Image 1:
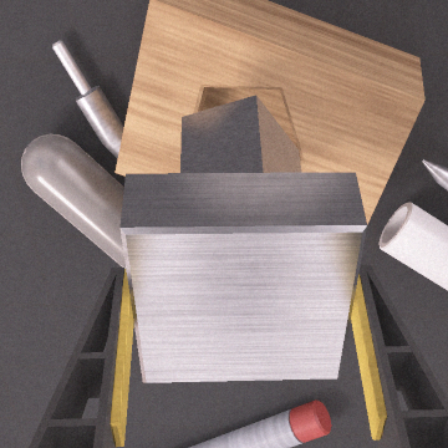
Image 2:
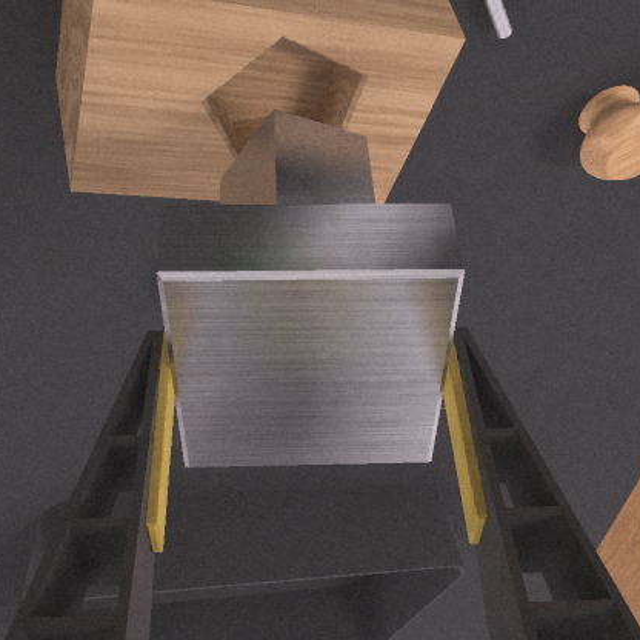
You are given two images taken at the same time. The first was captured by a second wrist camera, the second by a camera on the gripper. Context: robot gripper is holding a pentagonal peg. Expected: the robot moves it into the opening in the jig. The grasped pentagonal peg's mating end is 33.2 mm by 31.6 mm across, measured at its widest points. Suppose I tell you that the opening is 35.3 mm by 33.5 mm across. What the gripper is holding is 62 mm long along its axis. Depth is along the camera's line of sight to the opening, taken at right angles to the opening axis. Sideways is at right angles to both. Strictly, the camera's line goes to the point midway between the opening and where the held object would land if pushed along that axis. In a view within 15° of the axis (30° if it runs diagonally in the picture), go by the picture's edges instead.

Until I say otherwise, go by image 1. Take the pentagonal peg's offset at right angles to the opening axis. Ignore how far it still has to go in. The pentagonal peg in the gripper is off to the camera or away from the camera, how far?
To the camera, 4.0 mm.

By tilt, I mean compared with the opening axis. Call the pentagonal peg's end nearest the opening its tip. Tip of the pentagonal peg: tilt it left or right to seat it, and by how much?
Right by 14°

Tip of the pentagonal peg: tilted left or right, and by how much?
Left by 14°

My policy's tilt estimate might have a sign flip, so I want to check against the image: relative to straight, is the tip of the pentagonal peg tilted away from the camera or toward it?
The tip is tilted toward the camera.

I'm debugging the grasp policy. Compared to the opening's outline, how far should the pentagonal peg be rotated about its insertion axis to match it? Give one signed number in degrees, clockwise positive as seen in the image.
15°

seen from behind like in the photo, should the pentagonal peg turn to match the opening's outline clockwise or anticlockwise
clockwise
